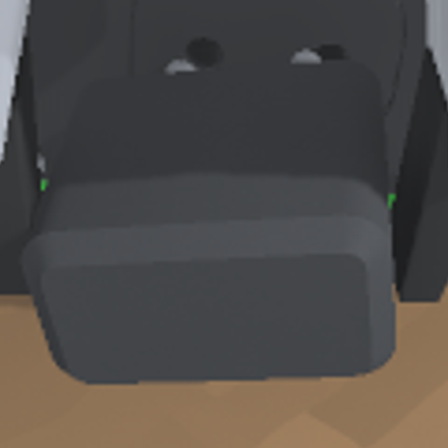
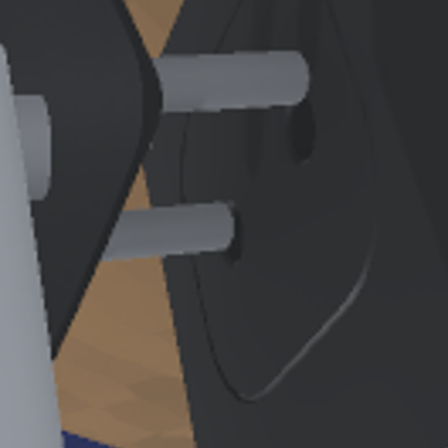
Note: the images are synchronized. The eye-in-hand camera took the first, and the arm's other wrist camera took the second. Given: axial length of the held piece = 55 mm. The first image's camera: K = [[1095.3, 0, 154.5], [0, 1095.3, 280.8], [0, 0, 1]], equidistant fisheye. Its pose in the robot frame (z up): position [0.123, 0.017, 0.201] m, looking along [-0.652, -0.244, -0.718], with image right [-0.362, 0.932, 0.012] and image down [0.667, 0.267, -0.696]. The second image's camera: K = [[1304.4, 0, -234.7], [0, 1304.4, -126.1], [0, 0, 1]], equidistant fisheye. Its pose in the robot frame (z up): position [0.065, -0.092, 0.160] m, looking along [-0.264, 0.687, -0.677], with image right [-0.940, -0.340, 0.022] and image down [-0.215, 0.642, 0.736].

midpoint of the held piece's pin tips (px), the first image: (242, 66)
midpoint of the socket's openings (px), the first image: (266, 57)
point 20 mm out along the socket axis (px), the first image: (271, 140)
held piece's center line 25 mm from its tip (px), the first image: (230, 162)
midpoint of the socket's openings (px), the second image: (263, 184)
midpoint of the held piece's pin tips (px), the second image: (261, 155)
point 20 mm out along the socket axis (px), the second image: (46, 198)
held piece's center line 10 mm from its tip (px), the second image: (158, 163)
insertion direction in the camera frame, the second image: [1.00, -0.01, 0.03]
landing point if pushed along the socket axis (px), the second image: (272, 154)
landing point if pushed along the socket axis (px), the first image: (242, 62)
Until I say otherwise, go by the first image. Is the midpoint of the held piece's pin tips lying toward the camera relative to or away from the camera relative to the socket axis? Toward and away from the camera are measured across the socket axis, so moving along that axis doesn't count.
away
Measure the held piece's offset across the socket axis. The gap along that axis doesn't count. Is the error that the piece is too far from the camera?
Yes
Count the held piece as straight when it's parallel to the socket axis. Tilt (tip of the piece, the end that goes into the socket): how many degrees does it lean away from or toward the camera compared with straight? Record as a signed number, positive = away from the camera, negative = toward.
4°
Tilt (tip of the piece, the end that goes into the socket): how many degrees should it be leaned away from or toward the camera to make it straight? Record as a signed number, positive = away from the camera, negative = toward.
-4°
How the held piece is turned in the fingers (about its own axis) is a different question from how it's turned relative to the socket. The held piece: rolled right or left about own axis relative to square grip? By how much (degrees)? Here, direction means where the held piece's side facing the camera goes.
11 deg left
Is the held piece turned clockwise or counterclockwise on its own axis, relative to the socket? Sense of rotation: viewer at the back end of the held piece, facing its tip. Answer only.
counterclockwise
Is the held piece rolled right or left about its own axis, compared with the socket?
left
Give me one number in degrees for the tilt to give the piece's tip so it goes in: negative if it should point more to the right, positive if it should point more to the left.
+5°
